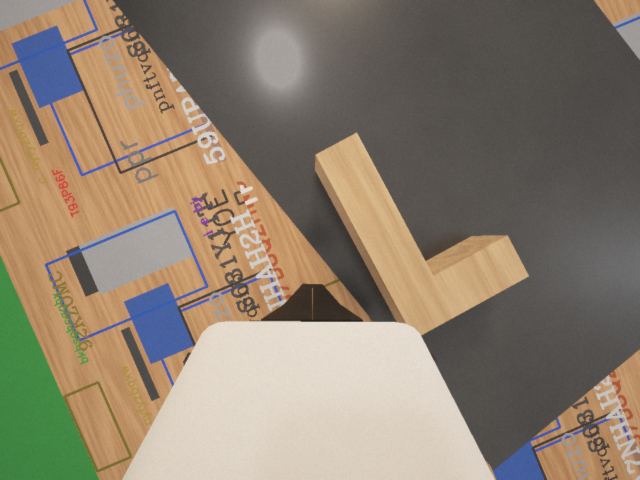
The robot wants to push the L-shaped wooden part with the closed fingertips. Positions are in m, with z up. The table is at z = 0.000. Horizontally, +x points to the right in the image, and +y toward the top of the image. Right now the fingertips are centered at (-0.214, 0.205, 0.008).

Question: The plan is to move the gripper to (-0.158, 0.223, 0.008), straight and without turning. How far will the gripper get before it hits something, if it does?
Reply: About 0.027 m
